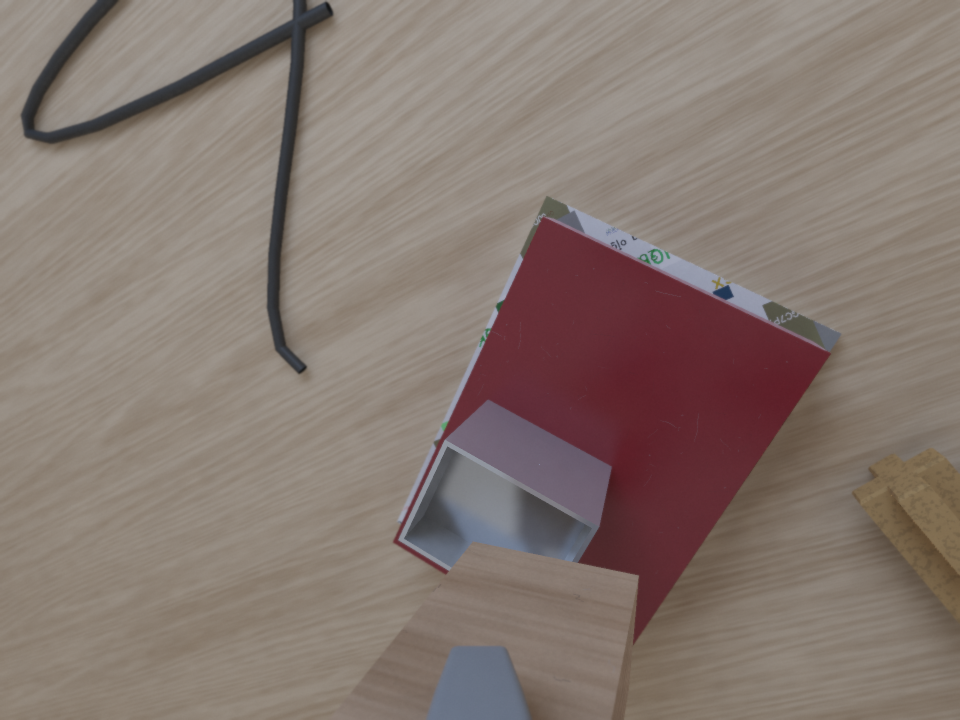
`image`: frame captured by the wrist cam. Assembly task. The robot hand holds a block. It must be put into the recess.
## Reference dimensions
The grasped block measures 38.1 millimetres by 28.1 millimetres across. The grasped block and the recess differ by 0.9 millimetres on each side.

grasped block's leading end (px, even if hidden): (549, 612)
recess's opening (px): (492, 533)
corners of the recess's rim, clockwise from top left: (447, 446), (591, 528), (537, 619), (403, 538)
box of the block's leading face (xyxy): [472, 542, 636, 686]
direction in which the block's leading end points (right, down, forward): [0.35, -0.17, 0.92]

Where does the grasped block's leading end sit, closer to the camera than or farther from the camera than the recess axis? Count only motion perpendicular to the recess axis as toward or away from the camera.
farther

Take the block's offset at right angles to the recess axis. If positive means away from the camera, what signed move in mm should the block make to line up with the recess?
-5.8 mm

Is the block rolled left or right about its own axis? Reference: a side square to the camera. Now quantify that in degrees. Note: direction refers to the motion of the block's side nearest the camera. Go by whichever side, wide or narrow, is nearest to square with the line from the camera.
left, 17°

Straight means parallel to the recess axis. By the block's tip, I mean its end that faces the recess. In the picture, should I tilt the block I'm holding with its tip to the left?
Yes

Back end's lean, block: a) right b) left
b

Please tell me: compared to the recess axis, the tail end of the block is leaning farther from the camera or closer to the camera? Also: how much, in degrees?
closer, 1°

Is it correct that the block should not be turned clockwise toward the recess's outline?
No

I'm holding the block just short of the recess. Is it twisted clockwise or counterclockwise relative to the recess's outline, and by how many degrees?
Counterclockwise, 24 degrees.

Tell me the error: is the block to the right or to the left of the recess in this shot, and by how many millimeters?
To the right, 19.5 millimeters

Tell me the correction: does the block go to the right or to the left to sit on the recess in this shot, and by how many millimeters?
To the left, 19.5 millimeters
